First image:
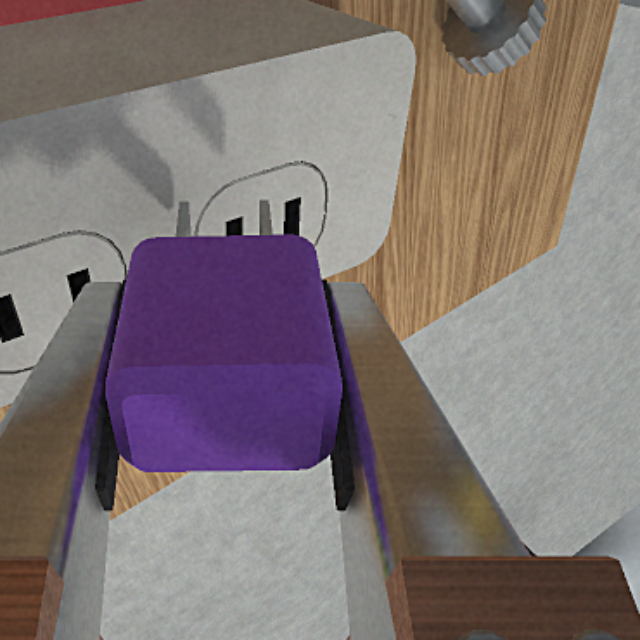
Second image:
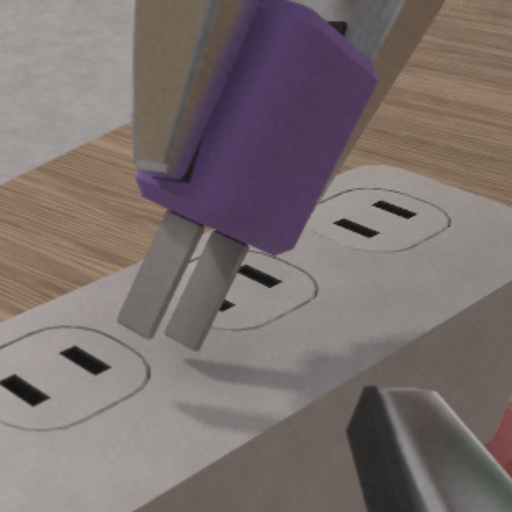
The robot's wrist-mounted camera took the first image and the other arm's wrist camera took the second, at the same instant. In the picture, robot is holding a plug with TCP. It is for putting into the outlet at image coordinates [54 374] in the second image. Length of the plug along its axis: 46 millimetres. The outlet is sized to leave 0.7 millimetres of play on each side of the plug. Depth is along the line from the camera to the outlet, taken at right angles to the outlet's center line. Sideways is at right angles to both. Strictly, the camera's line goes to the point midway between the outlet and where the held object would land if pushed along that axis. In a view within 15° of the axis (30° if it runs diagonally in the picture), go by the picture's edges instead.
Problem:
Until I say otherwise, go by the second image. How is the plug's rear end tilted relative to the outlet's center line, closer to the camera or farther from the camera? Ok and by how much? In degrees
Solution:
farther, 23°

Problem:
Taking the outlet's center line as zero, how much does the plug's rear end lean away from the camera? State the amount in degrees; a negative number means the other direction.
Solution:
23

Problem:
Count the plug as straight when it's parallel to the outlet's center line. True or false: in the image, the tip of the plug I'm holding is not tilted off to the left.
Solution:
False

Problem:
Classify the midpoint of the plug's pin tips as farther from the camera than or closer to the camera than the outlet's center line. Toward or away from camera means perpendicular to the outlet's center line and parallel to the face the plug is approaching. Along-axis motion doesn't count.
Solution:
farther

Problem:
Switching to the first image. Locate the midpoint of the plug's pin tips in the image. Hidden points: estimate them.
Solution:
(224, 216)

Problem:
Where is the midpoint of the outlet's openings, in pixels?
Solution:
(263, 229)

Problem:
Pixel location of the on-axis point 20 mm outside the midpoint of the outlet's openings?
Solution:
(330, 282)

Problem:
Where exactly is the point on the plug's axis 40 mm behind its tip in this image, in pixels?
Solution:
(224, 394)

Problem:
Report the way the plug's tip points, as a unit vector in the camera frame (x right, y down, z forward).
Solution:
[0.00, -0.66, 0.75]

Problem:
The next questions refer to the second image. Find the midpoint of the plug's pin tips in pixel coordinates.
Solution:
(157, 337)

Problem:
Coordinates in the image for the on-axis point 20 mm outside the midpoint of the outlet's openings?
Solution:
(58, 255)

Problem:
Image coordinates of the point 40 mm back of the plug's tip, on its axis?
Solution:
(284, 70)

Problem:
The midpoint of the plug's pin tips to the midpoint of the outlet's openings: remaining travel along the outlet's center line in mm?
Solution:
6 mm

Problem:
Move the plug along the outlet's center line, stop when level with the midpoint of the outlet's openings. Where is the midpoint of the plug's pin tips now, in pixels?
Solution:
(153, 373)

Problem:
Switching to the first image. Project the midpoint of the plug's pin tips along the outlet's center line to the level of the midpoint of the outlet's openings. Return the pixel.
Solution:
(205, 200)
